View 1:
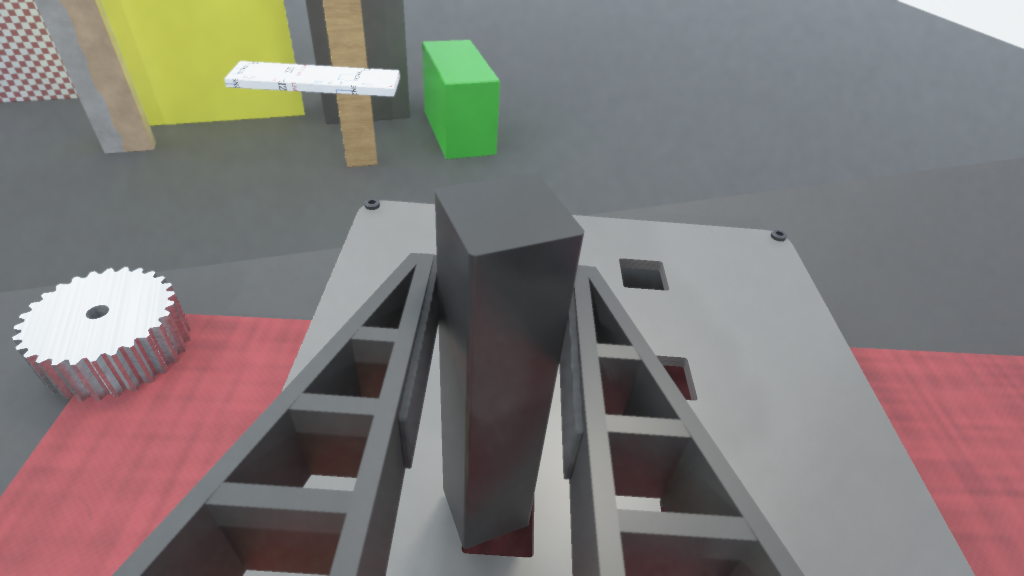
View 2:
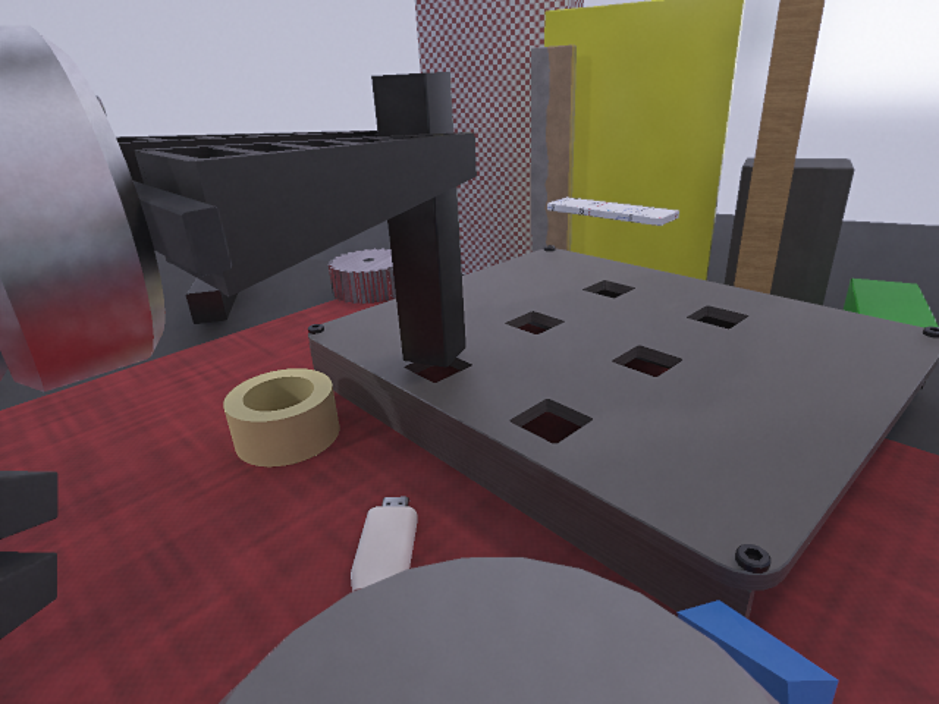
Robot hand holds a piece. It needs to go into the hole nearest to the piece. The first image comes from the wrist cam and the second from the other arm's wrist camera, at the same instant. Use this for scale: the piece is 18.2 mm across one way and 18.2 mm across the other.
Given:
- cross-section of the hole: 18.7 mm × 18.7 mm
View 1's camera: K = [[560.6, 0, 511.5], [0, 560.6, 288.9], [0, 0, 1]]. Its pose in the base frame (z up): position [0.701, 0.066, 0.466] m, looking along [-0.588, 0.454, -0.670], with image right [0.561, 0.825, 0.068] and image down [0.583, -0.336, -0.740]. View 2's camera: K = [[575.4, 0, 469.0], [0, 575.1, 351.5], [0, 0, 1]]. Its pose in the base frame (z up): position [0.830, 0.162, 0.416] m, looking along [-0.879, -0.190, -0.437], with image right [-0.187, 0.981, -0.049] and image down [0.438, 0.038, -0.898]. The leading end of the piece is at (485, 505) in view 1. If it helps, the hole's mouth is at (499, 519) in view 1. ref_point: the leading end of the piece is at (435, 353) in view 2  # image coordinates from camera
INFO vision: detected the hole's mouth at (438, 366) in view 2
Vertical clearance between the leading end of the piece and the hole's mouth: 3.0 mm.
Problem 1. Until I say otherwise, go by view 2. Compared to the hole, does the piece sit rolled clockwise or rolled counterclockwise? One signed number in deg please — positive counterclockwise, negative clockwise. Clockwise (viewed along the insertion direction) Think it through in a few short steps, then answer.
Across its tip, its midline runs from (413, 350) to (457, 356)
Matched to the hole, that would run from (419, 346) to (451, 360)
So it's rolled about 24° counterclockwise
Answer: 24
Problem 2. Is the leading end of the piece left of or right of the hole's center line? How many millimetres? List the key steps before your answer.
Tip at (435, 353), hole at (438, 366)
Gap along the axis ≈ 3.0 mm
Pushed straight in, it lands at (435, 360)
Its miss has a component of 1.9 px left
Scale that way ≈ 2.68 px/mm
Offset = 1.9 / 2.68 = 0.7 mm
Answer: left, 0.7 mm
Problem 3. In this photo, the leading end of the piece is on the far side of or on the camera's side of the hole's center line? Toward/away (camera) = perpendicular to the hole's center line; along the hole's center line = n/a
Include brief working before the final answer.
View 2: tip at (435, 353), hole at (438, 366)
View 1: tip at (485, 505), hole at (499, 519)
Let g be the gap along the axis, d the offset away from view 2's camera, and s the offset to the right in view 2
s ≈ -0.7 mm
In view 2 it looks 4.8 mm out along the axis: 0.89 g + 0.46 d = 4.8
In view 1 it looks -4.2 mm across the axis (right is positive): -0.82 d + 0.57 s = -4.2
Solving: g = 3.0 mm, d = 4.6 mm
Answer: far side
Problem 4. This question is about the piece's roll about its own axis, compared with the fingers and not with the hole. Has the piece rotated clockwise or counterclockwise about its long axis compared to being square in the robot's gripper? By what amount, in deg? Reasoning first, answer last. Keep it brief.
Across its tip, its midline runs from (413, 350) to (457, 356)
Square in the fingers, that would run from (419, 346) to (451, 360)
So it's rolled about 24° counterclockwise
Answer: counterclockwise, 24 deg
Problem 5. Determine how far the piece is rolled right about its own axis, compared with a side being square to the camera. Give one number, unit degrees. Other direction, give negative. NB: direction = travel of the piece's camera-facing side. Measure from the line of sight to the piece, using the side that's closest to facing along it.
-28
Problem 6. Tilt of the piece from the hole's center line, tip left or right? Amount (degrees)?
0 deg
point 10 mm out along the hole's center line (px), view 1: (501, 501)
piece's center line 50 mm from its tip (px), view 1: (493, 389)
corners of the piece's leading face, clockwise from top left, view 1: (442, 486), (504, 465), (530, 524), (463, 550)
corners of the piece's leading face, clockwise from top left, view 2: (401, 360), (424, 340), (466, 346), (447, 367)
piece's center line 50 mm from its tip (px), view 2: (423, 220)
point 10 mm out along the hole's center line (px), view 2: (436, 341)
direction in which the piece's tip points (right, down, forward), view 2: [0.05, 0.90, 0.44]
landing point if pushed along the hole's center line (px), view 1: (484, 510)
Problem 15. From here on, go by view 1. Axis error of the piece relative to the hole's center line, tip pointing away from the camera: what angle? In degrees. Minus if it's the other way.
0
